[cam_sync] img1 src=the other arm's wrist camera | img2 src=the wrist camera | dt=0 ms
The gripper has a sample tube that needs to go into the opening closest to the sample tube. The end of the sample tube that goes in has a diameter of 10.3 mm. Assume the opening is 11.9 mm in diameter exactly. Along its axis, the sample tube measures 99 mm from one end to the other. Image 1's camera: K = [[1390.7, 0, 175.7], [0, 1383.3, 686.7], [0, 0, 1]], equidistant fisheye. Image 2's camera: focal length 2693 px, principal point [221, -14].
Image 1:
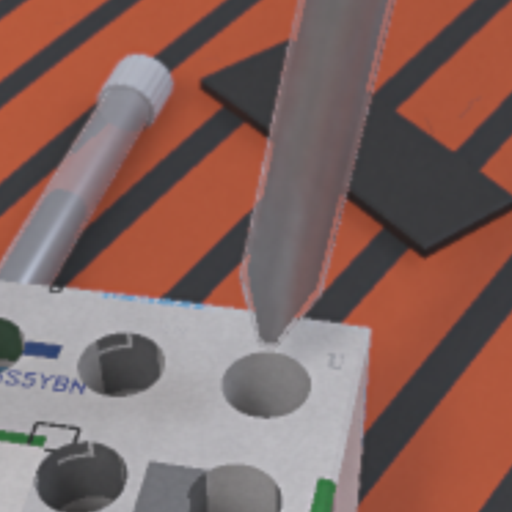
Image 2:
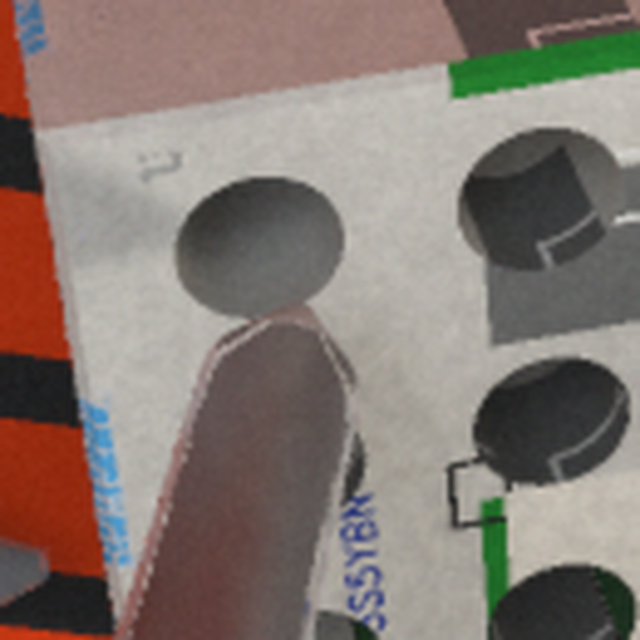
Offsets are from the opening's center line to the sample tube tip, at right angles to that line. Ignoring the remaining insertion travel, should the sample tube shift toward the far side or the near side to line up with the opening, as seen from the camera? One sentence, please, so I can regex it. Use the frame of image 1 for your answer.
It should shift toward the far side.

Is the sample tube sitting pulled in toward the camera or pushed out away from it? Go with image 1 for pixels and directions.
Pulled in toward the camera, 1.1 mm.

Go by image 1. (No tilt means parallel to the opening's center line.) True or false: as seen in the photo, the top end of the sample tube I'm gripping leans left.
False

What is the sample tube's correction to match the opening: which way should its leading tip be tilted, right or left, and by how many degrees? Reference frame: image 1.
Right, 12 degrees

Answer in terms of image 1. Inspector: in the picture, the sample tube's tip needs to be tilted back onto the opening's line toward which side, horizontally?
Right

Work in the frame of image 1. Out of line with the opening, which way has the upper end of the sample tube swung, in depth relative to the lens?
Away from the lens

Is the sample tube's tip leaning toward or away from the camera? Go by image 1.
It's leaning toward the camera.

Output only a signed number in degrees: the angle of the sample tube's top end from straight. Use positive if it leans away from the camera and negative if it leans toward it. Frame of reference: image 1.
15
